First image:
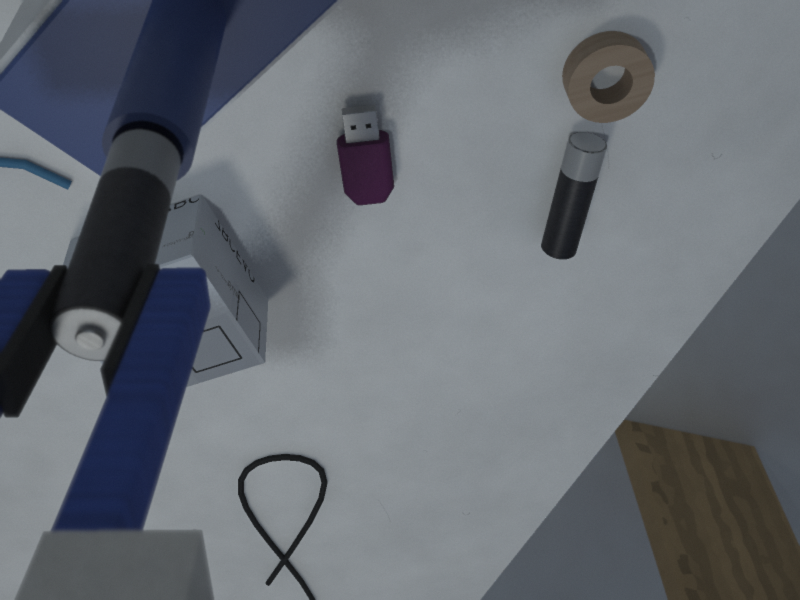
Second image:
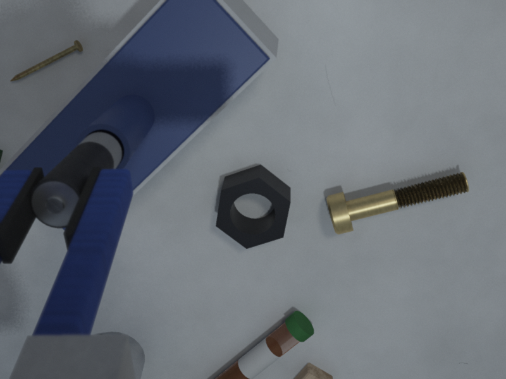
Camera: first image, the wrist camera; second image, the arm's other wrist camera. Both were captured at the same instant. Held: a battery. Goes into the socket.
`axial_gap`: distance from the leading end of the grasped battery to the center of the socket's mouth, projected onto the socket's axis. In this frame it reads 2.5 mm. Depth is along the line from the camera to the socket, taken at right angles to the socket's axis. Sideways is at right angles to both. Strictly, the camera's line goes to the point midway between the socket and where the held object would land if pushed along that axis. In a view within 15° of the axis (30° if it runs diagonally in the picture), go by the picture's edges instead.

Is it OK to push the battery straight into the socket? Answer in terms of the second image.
Yes. It's lined up and straight, so guide it straight in.

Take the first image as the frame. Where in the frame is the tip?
[145, 157]

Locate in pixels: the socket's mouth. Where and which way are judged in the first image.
[148, 150]

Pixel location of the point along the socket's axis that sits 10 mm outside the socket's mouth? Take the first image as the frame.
[138, 179]

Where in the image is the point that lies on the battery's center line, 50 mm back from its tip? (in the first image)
[91, 335]

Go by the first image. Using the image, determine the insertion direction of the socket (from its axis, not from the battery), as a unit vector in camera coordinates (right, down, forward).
[-0.01, -0.72, 0.70]

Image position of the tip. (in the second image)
[101, 152]

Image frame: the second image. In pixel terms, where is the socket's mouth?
[103, 150]

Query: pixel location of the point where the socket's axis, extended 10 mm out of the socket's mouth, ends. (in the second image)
[96, 158]

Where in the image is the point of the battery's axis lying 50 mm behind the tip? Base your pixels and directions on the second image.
[56, 204]

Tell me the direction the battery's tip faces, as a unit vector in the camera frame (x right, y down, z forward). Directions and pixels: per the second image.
[0.00, -0.34, 0.94]

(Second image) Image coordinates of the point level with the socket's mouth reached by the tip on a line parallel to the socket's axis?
[103, 150]

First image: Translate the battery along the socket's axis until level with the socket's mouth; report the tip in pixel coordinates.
[148, 149]

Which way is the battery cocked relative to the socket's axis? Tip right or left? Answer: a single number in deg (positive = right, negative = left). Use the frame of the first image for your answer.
0

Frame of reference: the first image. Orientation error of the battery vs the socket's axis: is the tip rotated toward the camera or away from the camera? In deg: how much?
0°

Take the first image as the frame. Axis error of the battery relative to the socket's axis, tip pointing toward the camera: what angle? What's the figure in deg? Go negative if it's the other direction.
0
